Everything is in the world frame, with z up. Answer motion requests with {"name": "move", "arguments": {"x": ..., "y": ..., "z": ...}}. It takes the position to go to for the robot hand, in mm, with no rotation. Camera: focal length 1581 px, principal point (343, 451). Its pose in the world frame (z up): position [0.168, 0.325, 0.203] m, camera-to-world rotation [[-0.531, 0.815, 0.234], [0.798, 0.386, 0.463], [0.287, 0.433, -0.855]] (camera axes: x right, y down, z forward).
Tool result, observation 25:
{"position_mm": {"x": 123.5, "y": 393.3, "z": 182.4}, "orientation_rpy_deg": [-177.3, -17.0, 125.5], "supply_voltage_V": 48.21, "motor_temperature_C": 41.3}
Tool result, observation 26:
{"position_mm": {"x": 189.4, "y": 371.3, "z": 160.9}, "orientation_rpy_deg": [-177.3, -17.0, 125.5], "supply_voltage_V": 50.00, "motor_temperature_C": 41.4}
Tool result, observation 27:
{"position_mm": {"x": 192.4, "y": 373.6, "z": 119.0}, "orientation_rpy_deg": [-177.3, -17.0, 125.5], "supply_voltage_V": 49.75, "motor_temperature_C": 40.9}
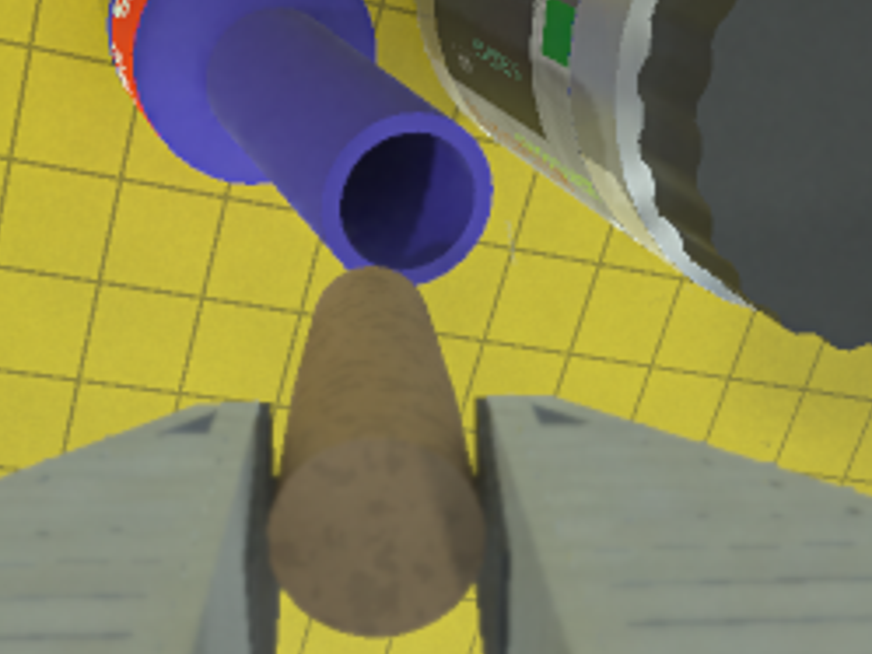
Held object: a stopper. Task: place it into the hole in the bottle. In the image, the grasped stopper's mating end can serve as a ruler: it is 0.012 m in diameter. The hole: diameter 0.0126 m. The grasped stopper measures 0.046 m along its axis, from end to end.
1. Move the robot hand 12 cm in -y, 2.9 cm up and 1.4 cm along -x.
{"name": "move", "arguments": {"x": 178.4, "y": 253.6, "z": 148.0}}
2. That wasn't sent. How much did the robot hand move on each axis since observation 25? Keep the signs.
{"x": 68.9, "y": -19.7, "z": -63.4}
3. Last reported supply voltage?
49.75 V
